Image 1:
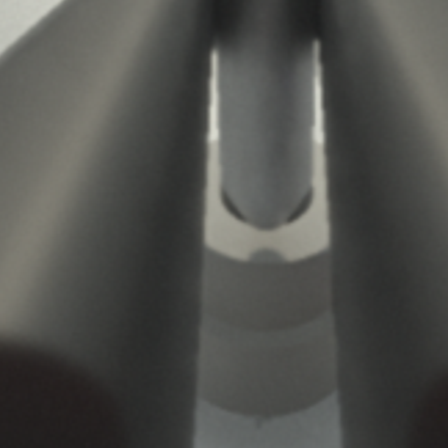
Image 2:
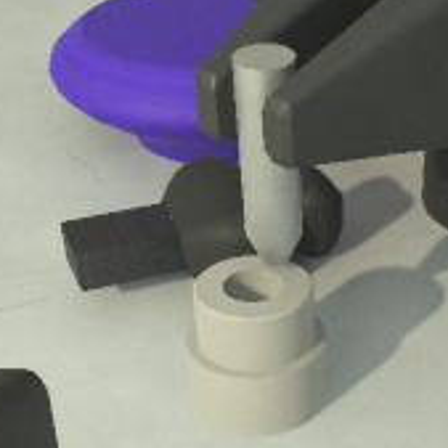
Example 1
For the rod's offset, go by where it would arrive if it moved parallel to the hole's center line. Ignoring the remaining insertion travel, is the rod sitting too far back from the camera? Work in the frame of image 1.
No.

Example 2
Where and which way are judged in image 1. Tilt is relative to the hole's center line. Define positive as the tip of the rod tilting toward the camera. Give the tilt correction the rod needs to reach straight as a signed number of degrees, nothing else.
-2.7

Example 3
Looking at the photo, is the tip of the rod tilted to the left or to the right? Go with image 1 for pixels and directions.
To the right.
